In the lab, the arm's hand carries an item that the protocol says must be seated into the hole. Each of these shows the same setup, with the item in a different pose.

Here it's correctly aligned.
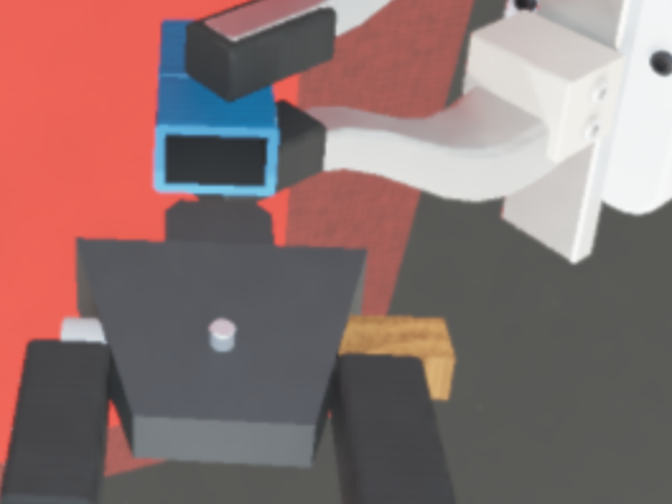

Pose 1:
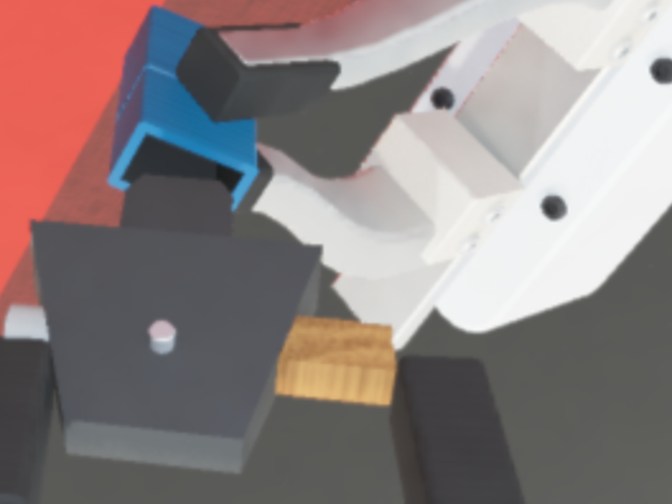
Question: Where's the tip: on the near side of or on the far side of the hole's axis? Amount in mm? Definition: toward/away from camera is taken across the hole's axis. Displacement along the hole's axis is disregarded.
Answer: 0 mm
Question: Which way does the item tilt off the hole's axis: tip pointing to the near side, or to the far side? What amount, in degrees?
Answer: near side, 7°
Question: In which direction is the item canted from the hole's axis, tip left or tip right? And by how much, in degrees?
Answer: right, 3°
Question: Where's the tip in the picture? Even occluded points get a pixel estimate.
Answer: (181, 193)
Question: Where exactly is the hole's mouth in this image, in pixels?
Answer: (182, 176)

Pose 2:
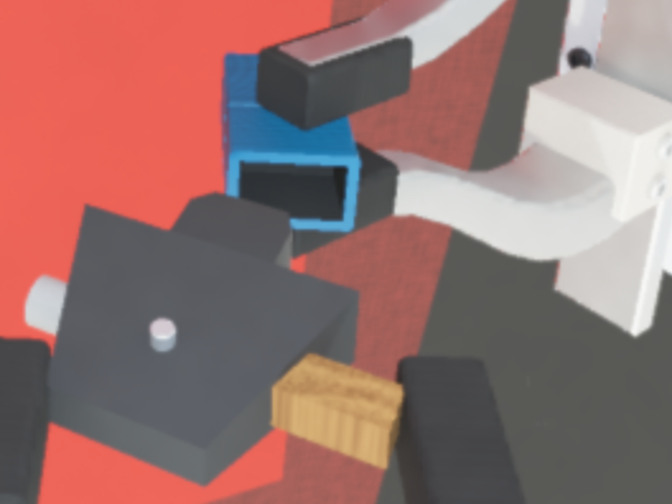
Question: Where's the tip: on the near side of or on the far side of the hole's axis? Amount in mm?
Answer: near side, 1 mm
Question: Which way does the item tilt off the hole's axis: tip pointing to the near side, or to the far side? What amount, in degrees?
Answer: near side, 6°
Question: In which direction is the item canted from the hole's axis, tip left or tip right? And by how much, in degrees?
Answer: right, 25°
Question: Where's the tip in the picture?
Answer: (251, 218)
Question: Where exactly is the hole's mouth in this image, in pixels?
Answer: (291, 191)
